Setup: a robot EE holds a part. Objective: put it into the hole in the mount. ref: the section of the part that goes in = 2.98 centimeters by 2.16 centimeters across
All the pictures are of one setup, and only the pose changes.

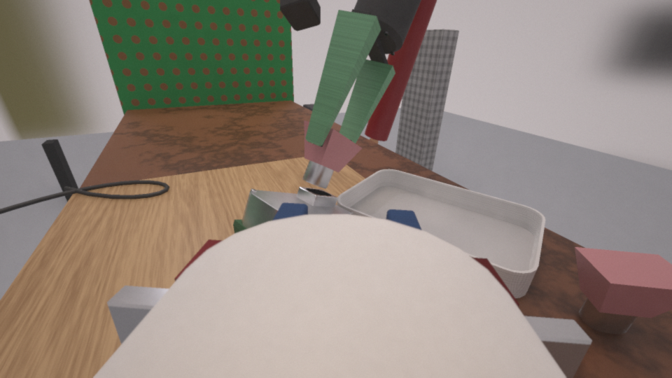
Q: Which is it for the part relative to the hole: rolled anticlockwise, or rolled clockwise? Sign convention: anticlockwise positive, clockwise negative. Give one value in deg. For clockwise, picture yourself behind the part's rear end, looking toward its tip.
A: 5
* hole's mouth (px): [318, 192]

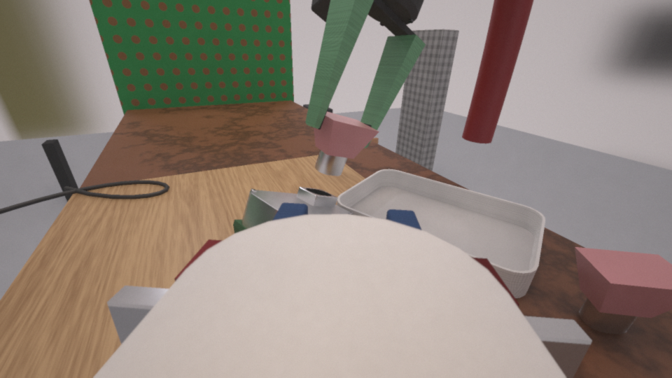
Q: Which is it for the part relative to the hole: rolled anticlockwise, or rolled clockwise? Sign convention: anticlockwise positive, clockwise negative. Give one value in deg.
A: -9
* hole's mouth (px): [318, 192]

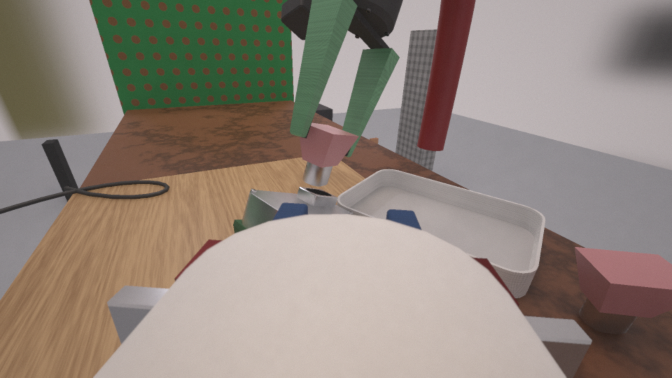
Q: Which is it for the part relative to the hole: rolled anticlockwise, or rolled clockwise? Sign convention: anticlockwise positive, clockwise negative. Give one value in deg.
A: 17
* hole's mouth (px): [318, 192]

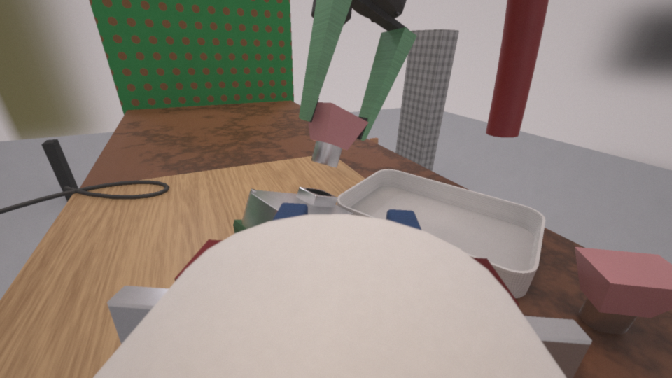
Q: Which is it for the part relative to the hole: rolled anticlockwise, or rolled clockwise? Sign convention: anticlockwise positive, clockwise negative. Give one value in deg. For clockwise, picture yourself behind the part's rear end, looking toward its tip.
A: -3
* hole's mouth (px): [318, 192]

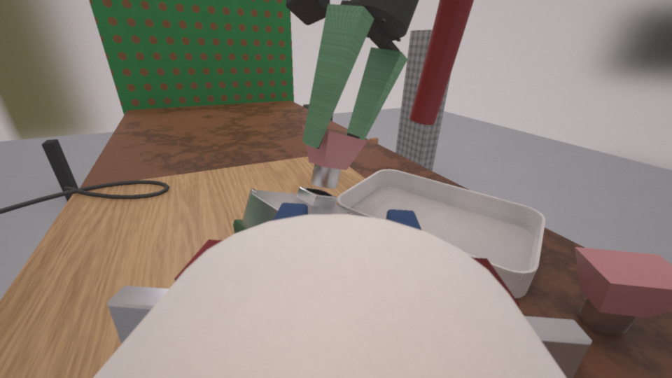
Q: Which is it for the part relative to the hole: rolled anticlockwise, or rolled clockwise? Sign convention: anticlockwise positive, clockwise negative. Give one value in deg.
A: -2
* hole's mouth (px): [318, 192]

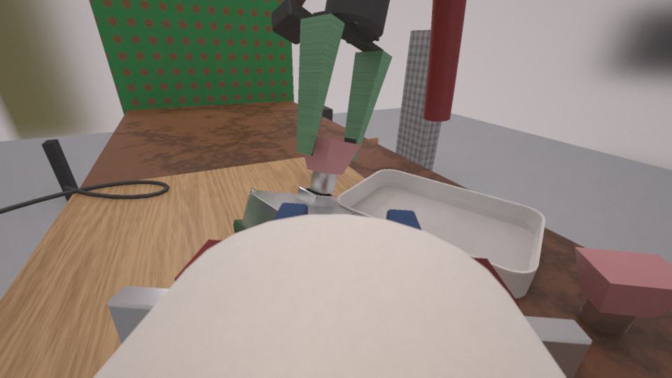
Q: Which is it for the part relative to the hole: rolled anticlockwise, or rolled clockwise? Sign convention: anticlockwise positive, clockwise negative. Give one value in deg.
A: 8
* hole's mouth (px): [318, 192]

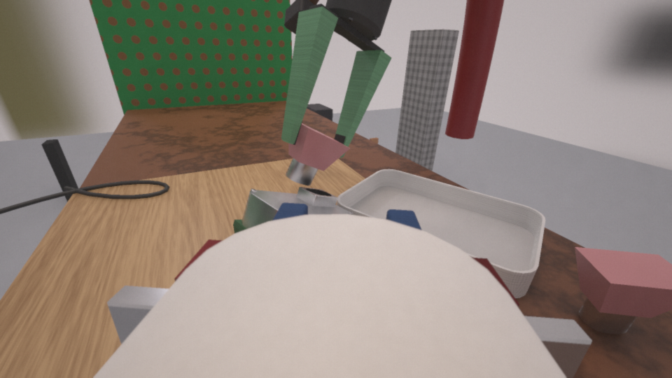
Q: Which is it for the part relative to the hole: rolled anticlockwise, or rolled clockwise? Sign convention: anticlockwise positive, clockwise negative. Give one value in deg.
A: -8
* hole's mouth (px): [318, 192]

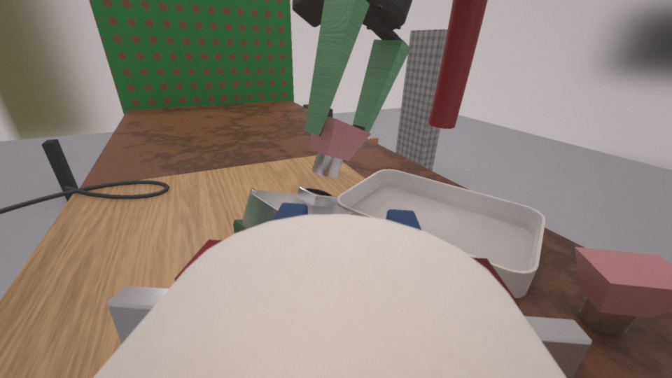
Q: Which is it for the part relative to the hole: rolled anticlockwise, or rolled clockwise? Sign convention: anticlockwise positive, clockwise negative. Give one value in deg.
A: 0
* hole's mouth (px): [318, 192]
